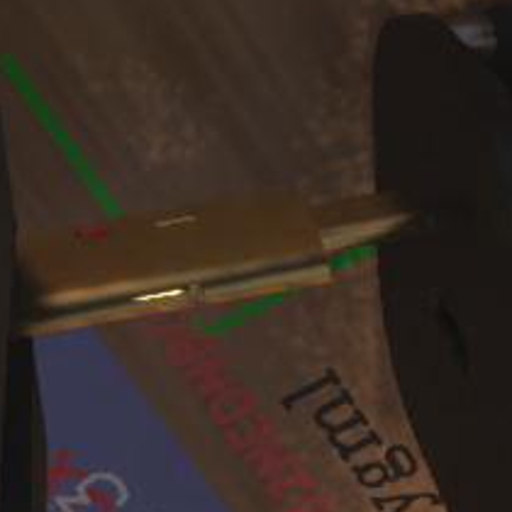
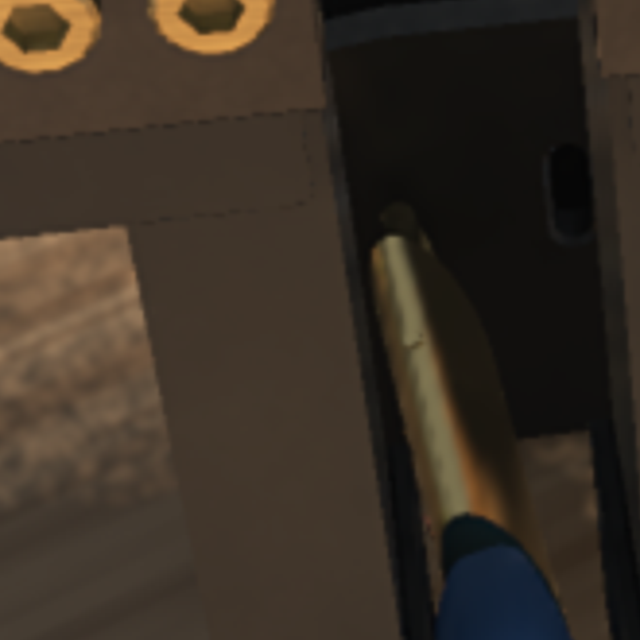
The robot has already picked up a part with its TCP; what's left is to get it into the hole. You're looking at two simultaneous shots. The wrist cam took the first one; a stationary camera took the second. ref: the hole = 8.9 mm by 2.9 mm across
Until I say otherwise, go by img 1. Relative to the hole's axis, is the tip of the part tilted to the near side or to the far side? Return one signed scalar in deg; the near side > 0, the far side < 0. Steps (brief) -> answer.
If it were straight, the part would be seen about 76° from end-on
It's seen about 79° from end-on
Its back end leans 79 - 76 = 3° to the far side, so its tip points to the near side
Answer: 3

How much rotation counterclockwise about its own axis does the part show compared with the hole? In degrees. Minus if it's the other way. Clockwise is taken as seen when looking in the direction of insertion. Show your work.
Across its tip, its midline runs from [419, 197] to [424, 221]
Matched to the hole, that would run from [420, 198] to [423, 219]
So it's rolled about 14° counterclockwise
Answer: 14

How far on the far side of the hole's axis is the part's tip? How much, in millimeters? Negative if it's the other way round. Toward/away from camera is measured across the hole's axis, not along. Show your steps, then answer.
Img 1: tip at [422, 209], hole at [449, 329]
Img 2: tip at [411, 241], hole at [571, 195]
Let g be the gap along the axis, d the offset away from img 1's camera, and s the offset downward in img 1
s ≈ -10.1 mm
In img 1 it looks 0.3 mm out along the axis: 0.97 g + 0.25 d + 0.01 s = 0.3
In img 2 it looks -11.7 mm across the axis (right is positive): 0.52 d + 0.85 s = -11.7
Solving: g = 2.0 mm, d = -6.0 mm
Answer: -6.0

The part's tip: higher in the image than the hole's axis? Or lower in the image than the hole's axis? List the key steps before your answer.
Tip at [422, 209], hole at [449, 329]
Gap along the axis ≈ 1.9 mm
Pushed straight in, it lands at [445, 206]
Its miss has a component of 122.9 px toward the top of the picture
Scale that way ≈ 12.18 px/mm
Offset = 122.9 / 12.18 = 10.1 mm
Answer: higher

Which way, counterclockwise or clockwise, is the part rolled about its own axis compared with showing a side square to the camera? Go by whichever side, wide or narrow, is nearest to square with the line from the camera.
clockwise

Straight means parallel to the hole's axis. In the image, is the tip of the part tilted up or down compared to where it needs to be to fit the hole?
up
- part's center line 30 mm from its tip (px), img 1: [75, 271]
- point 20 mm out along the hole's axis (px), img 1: [219, 351]
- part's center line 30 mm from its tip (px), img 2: [490, 540]
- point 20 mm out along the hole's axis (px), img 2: [603, 388]
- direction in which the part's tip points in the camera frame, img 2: [-0.29, -0.68, 0.68]
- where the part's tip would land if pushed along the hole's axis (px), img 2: [409, 223]
